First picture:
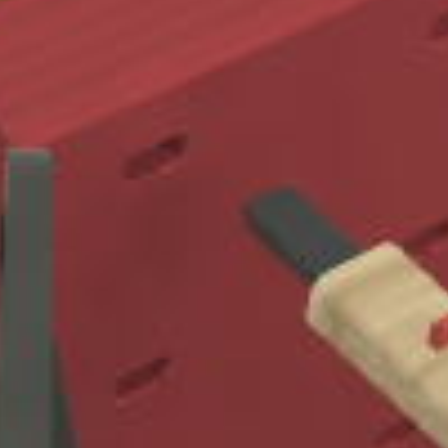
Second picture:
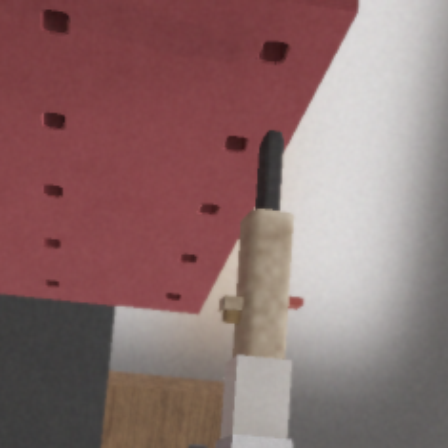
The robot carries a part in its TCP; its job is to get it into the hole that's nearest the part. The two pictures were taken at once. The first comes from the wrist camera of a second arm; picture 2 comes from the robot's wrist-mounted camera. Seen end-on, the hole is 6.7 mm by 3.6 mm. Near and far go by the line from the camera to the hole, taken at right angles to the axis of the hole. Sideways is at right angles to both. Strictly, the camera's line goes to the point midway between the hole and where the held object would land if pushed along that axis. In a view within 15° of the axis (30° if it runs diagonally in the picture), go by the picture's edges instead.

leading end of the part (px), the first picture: (262, 201)
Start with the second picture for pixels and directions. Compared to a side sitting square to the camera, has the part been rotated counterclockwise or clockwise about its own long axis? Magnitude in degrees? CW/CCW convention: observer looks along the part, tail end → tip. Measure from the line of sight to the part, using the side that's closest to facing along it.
clockwise, 13 deg
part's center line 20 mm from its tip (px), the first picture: (406, 334)
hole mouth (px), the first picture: (155, 160)
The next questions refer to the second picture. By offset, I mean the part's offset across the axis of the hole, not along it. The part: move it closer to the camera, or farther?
Closer
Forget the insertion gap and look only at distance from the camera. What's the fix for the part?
Move it toward the camera.
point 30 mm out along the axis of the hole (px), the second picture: (259, 253)
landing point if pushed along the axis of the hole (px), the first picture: (196, 131)
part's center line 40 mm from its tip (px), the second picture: (255, 405)
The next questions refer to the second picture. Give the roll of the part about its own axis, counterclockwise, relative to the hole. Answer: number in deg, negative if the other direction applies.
-4
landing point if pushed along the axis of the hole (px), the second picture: (276, 67)
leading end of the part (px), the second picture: (272, 135)
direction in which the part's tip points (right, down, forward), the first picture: [-0.55, -0.57, 0.61]
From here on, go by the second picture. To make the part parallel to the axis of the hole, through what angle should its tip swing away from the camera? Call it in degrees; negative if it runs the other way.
3
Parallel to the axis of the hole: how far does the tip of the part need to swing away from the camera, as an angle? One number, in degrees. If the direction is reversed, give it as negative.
3
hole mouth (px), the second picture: (273, 52)
